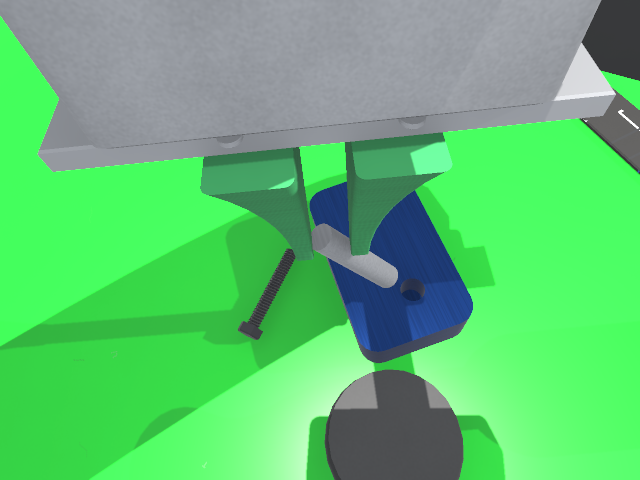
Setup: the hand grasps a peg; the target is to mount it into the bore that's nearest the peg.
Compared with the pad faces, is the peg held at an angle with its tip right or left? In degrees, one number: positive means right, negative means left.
+34
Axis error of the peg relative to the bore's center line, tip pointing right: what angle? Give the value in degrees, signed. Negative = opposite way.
+30
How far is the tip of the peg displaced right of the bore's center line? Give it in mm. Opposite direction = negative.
-9.5
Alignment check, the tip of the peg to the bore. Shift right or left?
Right
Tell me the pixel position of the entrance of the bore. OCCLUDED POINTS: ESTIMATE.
(412, 289)
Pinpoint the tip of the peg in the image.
(387, 276)
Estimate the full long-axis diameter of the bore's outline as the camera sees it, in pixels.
25
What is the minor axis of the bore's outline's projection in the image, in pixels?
22
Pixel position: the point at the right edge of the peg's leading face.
(398, 275)
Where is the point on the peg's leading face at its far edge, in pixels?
(388, 265)
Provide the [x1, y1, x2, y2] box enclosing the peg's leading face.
[377, 265, 398, 288]
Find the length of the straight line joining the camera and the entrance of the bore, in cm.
17.0 cm
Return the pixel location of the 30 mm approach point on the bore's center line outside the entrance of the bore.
(417, 257)
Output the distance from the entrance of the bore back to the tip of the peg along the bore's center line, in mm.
10.9
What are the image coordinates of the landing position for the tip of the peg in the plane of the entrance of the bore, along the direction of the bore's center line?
(387, 287)
